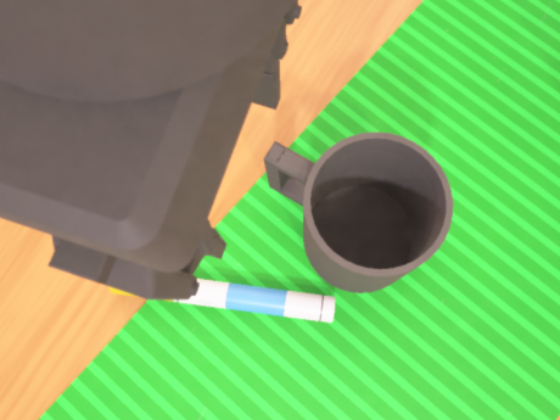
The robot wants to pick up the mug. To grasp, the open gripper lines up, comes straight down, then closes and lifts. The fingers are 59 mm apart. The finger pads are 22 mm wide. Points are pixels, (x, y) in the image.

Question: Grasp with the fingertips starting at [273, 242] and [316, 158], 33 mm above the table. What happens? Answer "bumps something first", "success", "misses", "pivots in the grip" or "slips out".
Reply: success
